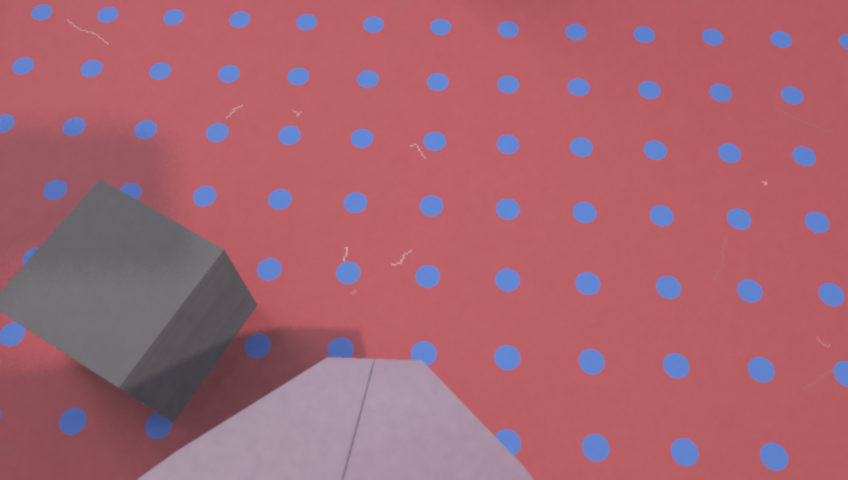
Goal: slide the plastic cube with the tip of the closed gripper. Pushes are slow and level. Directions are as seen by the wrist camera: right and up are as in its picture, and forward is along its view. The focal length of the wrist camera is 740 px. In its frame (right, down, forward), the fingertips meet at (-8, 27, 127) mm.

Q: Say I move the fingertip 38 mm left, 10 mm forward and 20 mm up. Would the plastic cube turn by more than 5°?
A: Yes

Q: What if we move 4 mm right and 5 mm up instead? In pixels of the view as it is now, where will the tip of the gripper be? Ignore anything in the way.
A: (400, 367)

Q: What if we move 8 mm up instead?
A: (374, 347)
